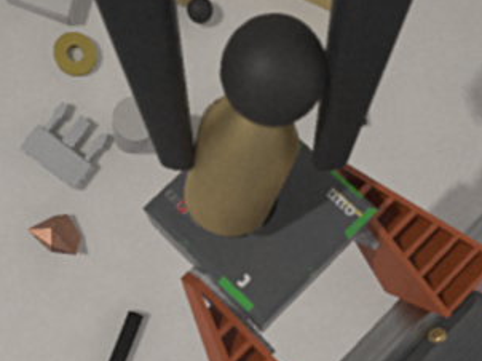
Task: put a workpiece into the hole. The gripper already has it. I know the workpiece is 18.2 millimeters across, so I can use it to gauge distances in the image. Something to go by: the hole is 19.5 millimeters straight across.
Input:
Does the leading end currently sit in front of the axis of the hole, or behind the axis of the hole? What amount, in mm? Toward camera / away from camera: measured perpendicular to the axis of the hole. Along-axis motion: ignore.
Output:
3.9 mm in front
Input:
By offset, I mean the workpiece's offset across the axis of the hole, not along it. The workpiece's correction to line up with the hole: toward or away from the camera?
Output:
Away
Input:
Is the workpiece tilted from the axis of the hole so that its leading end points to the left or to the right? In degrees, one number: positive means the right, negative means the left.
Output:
-13.9
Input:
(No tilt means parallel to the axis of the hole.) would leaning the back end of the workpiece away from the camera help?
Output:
no
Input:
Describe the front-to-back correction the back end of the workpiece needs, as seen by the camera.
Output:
Leaning toward the camera
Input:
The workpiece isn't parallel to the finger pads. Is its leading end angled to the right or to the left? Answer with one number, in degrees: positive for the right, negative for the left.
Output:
-12.8
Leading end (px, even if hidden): (227, 198)
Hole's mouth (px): (235, 195)
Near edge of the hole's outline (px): (239, 237)
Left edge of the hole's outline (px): (192, 200)
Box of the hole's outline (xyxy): [192, 155, 277, 237]
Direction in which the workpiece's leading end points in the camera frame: [-0.22, 0.35, 0.91]
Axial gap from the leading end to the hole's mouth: 10.2 mm
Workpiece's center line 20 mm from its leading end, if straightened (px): (222, 160)
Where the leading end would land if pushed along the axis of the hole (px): (229, 213)
